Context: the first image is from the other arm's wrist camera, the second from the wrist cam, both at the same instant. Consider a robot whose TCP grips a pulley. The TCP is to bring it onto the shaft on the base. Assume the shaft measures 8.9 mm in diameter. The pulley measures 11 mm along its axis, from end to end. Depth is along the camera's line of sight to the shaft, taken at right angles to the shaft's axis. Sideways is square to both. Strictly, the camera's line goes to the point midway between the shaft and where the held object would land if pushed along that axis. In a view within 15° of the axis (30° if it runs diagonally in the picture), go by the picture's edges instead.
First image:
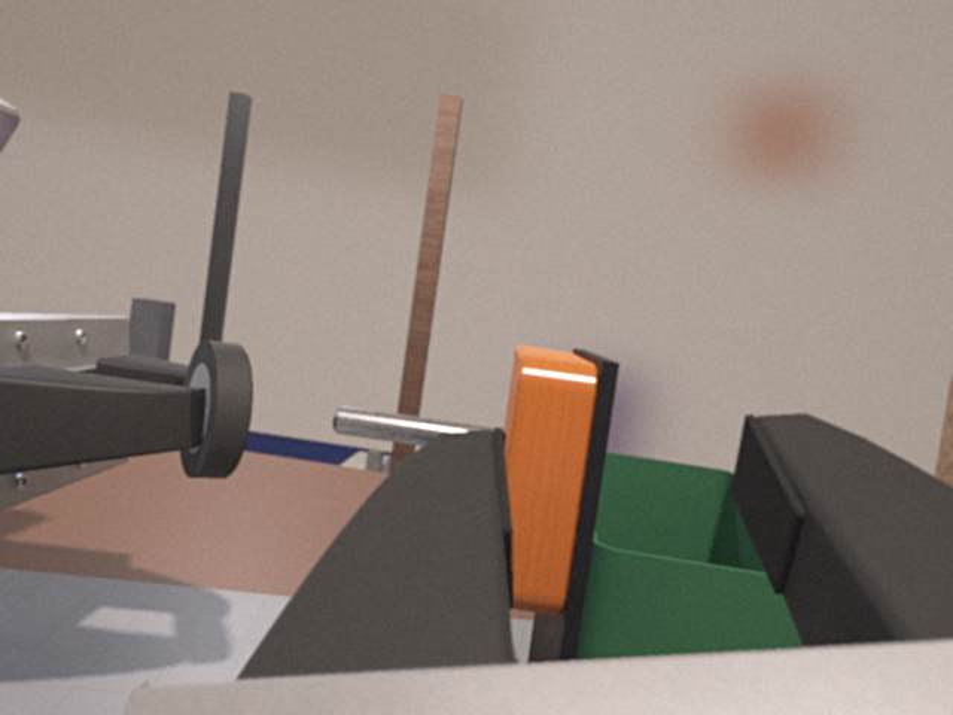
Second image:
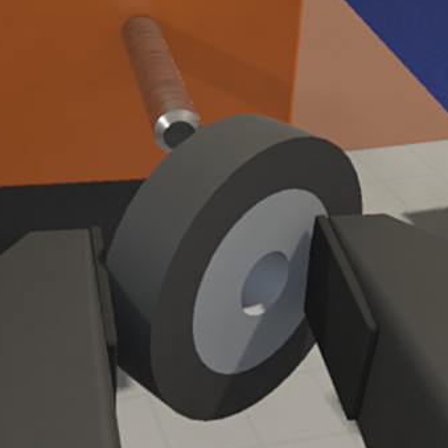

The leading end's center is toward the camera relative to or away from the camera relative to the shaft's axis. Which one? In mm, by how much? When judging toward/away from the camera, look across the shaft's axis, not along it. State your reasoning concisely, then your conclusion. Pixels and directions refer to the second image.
The second image: leading end at [208, 251], shaft at [179, 135]
The first image: leading end at [231, 410], shaft at [334, 419]
Let g be the gap along the axis, d the offset away from the second image's camera, and s the offset to the right in the second image
s ≈ -2.0 mm
In the second image it looks 17.5 mm out along the axis: 0.48 g + 0.88 d + 0.01 s = 17.5
In the first image it looks 32.5 mm out along the axis: 0.98 g + 0.03 d + 0.18 s = 32.5
Solving: g = 33.5 mm, d = 1.6 mm
=> 1.6 mm away

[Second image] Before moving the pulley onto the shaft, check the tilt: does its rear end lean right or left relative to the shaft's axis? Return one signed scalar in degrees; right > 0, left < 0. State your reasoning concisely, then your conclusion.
Leading end at [208, 251]
10 mm back along its center line: [261, 281]
If it were straight, that would be at [223, 292]
The difference has a component of 39.6 px right
At about 7.32 px/mm, that's 39.6 / 7.32 = 5.4 mm
Its rear end leans asin(5.4 / 10) = 33° that way, so its leading end points left
=> 33

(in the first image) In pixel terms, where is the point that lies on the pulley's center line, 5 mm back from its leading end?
[215, 409]

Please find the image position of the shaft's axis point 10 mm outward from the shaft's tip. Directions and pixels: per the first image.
[303, 414]

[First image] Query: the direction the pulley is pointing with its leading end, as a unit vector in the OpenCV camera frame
[0.83, 0.12, 0.55]

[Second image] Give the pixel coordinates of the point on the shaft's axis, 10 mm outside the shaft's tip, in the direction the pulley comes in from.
[189, 162]

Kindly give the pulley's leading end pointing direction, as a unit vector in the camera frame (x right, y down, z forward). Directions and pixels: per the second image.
[-0.60, -0.33, 0.73]

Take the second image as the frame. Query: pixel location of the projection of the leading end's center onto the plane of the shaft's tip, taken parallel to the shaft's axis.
[171, 147]

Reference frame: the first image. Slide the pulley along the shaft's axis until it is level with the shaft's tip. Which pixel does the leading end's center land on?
[334, 425]

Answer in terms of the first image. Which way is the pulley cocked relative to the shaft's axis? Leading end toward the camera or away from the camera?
away

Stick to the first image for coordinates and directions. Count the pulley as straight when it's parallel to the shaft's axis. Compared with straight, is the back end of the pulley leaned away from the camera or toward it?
Toward the camera
